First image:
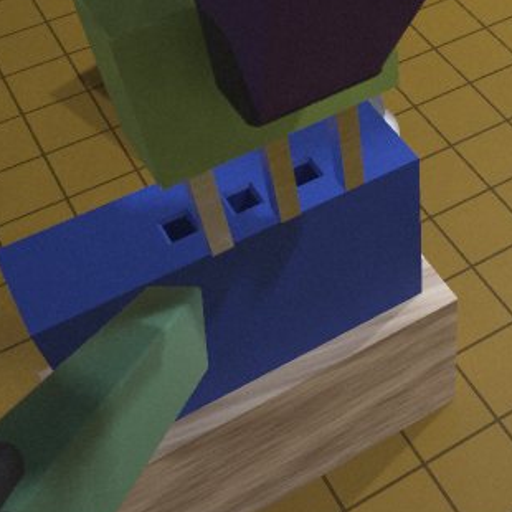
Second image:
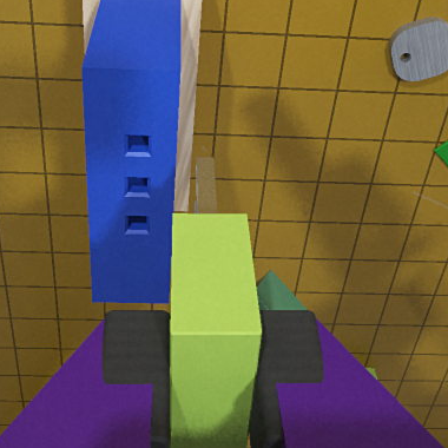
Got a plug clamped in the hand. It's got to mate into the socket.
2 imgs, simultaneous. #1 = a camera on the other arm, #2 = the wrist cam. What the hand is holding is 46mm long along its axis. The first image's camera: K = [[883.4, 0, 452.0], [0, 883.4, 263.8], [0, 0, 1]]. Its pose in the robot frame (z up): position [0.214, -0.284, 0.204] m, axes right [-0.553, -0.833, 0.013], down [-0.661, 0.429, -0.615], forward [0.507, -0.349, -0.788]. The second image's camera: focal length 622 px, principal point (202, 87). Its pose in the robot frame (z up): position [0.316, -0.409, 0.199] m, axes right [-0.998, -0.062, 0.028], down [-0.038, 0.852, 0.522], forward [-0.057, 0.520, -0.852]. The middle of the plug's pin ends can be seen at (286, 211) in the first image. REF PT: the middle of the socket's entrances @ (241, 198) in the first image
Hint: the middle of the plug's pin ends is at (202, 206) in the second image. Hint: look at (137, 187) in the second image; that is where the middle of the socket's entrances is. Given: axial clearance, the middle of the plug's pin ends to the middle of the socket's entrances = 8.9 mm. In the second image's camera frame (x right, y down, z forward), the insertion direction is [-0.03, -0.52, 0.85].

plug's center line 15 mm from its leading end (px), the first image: (272, 144)
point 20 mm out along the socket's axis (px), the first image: (219, 113)
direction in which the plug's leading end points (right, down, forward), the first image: [-0.01, 0.62, 0.79]
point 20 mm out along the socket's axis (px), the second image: (131, 251)
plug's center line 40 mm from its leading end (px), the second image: (209, 372)
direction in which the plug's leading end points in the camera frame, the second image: [-0.03, -0.52, 0.85]
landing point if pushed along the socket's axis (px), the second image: (201, 180)
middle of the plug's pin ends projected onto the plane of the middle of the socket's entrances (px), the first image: (293, 246)
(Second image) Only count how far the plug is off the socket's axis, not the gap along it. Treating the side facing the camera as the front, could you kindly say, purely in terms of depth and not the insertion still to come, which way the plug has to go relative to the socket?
Toward the back
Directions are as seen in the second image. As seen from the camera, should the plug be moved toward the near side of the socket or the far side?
far
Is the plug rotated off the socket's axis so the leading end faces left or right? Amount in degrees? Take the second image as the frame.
0.0°
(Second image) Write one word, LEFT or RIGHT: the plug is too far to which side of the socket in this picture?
RIGHT
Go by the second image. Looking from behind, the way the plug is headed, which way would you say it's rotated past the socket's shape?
Counterclockwise.
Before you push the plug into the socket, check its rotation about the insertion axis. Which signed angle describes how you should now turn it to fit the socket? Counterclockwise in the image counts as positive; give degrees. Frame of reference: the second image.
-1.6°
